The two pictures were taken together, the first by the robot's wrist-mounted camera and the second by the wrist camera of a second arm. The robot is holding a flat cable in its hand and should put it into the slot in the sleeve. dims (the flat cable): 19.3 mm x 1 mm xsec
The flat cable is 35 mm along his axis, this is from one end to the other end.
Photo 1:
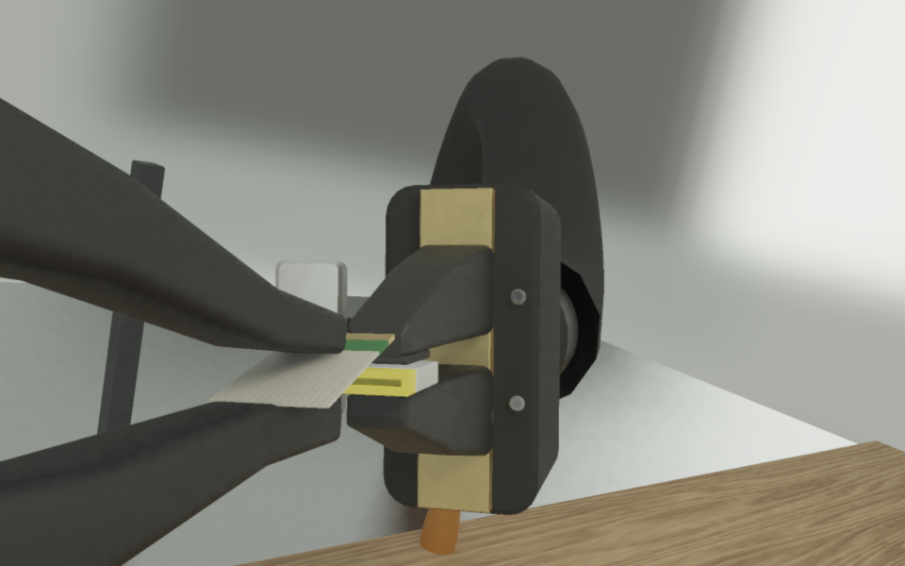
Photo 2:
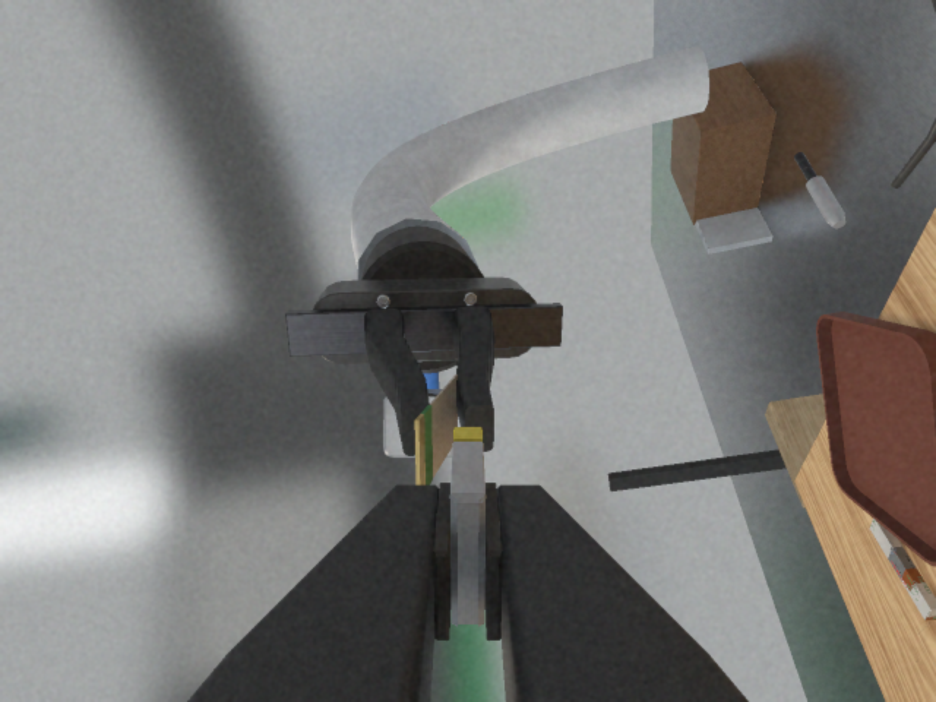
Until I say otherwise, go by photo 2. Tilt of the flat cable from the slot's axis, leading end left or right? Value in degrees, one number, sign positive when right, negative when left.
-13

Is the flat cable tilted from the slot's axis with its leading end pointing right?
No

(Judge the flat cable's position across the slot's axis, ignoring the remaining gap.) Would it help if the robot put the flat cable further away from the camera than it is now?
No

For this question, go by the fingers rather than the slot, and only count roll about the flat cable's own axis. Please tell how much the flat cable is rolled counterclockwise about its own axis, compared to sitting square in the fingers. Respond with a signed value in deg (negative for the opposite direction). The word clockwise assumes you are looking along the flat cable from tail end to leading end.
+1

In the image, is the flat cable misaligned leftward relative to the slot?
Yes

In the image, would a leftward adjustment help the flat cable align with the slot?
No

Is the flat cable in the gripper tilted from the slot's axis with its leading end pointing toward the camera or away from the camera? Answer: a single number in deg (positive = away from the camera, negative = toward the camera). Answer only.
-1

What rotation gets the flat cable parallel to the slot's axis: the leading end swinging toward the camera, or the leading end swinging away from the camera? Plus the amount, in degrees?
1° away
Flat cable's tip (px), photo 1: (346, 335)
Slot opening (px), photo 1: (356, 381)
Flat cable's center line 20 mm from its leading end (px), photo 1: (306, 369)
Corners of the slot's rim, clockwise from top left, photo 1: (314, 376), (400, 380), (400, 387), (314, 383)
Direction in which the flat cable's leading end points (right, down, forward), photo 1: [0.21, -0.23, 0.95]
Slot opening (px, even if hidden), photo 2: (468, 483)
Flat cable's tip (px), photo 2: (417, 461)
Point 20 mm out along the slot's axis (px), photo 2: (468, 437)
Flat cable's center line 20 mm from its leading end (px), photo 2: (441, 427)
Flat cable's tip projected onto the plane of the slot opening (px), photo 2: (409, 504)
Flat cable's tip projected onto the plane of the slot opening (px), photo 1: (377, 330)

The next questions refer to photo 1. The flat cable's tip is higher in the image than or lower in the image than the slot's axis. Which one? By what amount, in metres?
0.010 m higher

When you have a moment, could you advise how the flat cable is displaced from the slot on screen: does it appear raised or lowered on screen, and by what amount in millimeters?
Raised, 10 mm
